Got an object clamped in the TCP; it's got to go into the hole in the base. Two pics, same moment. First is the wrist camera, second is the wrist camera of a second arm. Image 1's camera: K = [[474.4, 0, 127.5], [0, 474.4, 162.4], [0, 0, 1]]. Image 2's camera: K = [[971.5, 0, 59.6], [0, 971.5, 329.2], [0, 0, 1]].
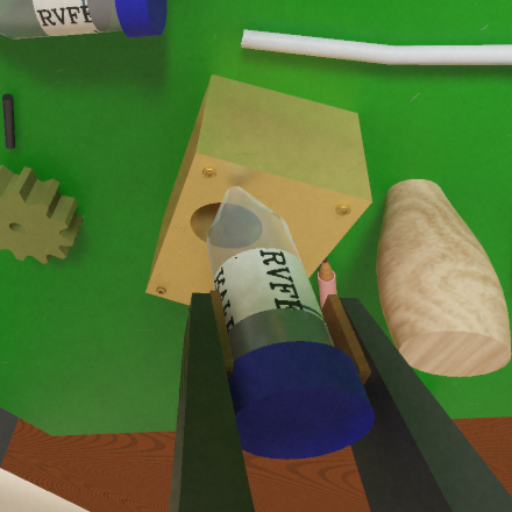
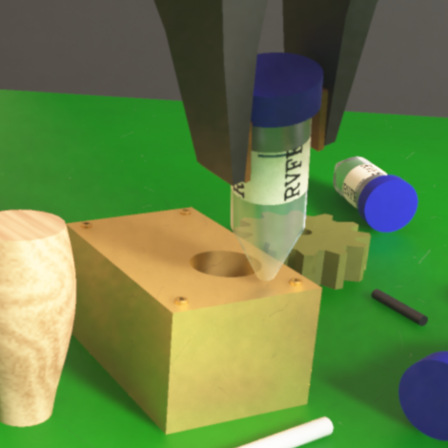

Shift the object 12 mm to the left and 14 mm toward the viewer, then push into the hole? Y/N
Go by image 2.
No. That move goes the wrong way. Tilt the object's tail end 3° to the right and 16° away from the viewer, pivoting on its leading end. Shift the object 12 mm to the left and 14 mm away from the viewer. Then push it straight in.
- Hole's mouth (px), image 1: (225, 226)
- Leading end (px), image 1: (234, 193)
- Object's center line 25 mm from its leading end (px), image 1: (252, 258)
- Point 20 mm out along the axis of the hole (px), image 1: (219, 280)
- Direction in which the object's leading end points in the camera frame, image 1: [0.01, -0.58, 0.82]
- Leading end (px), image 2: (265, 275)
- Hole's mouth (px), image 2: (225, 263)
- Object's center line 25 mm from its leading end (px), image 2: (268, 205)
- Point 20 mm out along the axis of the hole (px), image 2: (230, 202)
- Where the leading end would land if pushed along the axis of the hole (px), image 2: (264, 283)
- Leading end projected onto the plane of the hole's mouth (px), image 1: (235, 186)

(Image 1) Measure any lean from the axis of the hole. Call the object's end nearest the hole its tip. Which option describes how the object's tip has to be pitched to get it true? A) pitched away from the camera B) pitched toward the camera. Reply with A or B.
B

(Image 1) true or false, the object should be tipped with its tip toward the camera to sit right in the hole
true
